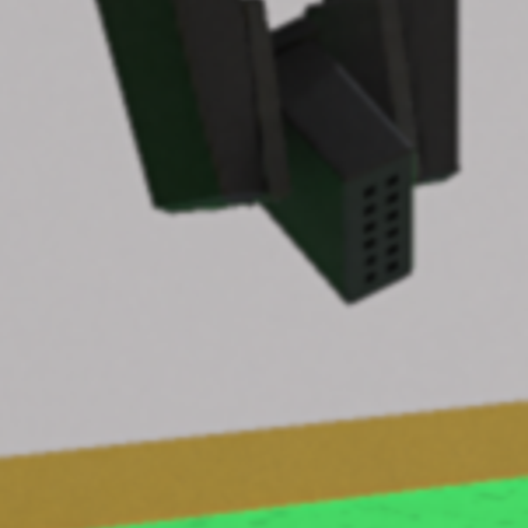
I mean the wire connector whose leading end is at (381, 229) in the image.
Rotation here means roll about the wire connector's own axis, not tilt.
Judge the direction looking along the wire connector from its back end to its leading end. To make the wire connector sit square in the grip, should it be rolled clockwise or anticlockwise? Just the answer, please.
anticlockwise
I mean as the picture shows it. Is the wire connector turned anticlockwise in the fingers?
yes
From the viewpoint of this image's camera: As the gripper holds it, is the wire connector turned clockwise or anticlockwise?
anticlockwise
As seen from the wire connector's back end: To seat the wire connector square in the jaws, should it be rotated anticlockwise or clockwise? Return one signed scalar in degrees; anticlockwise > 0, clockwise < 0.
26
